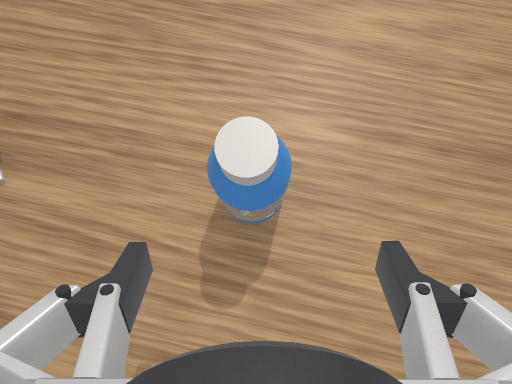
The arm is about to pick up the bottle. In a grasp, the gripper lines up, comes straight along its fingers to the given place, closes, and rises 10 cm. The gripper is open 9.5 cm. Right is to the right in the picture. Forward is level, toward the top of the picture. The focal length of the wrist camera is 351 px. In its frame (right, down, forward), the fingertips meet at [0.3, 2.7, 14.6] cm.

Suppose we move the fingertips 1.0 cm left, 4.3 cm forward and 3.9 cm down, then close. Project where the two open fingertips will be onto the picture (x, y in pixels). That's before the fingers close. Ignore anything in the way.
[158, 179] and [331, 178]

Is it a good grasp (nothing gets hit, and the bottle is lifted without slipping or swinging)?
Yes

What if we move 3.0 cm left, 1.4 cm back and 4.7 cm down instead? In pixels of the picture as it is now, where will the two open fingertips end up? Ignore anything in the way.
[120, 284] and [296, 284]

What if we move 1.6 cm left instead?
[111, 256] and [338, 255]

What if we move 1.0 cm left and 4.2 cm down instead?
[156, 258] and [333, 257]

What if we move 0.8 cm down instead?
[155, 257] and [372, 256]
